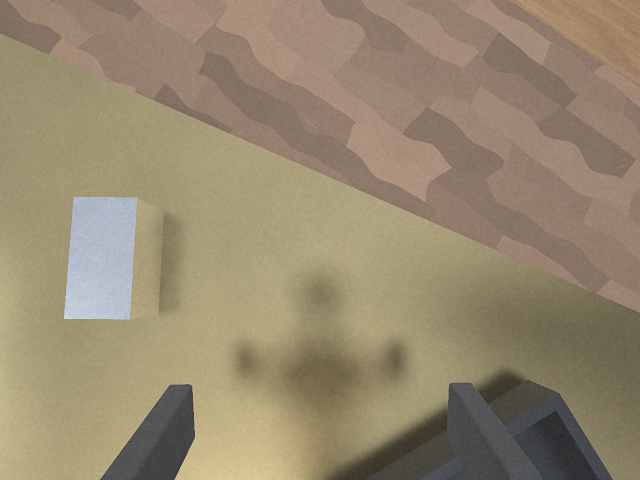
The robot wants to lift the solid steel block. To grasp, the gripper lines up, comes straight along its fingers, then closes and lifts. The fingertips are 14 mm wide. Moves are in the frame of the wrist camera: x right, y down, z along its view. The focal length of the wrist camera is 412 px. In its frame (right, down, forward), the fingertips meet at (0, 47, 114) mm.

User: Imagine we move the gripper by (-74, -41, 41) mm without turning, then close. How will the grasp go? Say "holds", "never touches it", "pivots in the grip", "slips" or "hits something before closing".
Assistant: holds

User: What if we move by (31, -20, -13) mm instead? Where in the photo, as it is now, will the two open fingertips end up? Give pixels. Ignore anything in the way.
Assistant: (304, 351) and (591, 349)

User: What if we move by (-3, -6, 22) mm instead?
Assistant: (204, 365) and (416, 363)
